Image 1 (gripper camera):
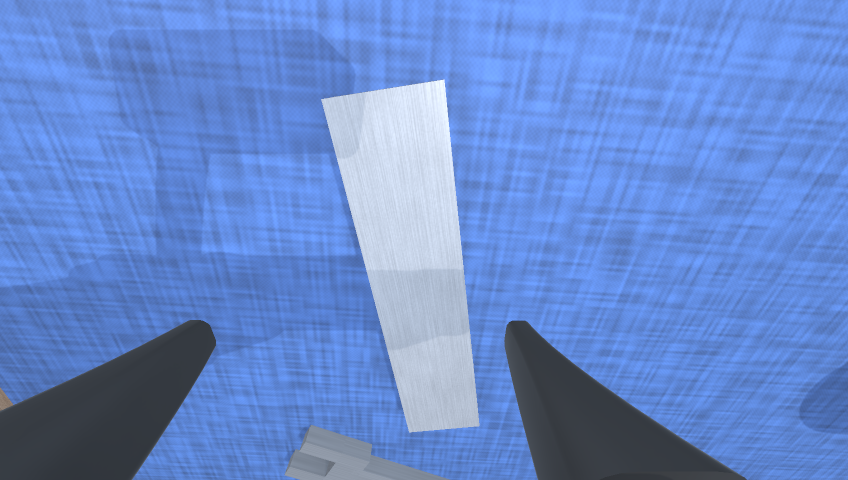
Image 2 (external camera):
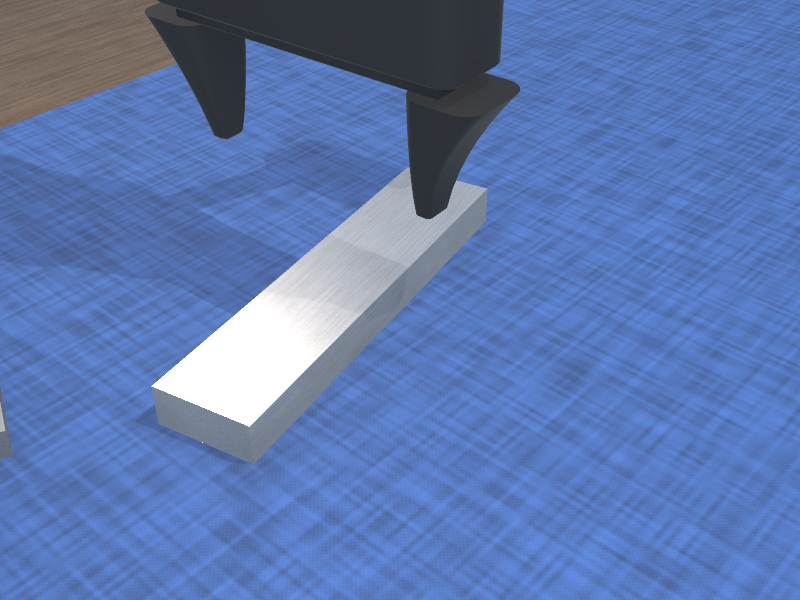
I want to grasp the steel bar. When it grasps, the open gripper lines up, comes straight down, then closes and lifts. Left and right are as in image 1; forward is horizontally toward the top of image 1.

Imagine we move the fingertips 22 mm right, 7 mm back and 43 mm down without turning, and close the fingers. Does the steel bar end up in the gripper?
Yes.

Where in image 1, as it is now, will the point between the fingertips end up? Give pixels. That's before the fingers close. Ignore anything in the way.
[429, 275]

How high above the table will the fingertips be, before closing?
3 mm
